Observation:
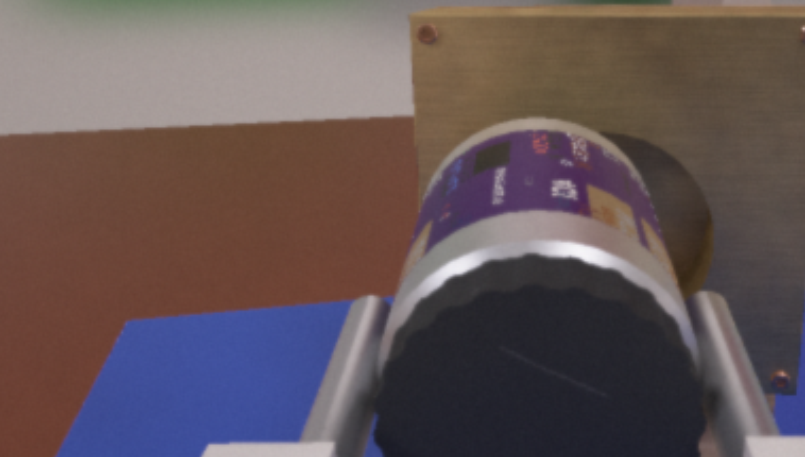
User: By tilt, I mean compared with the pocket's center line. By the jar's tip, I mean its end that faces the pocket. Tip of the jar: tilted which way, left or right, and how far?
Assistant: 8° to the left
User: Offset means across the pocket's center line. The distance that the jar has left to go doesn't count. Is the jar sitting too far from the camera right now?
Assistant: No
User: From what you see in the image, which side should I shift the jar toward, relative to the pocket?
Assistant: The right
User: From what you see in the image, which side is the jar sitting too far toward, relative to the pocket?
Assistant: The left
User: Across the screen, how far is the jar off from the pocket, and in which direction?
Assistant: 19.3 mm to the left
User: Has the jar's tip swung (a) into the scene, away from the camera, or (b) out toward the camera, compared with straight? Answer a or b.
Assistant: b
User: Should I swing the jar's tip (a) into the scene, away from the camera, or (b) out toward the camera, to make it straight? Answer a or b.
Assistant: a
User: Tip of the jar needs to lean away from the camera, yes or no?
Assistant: Yes
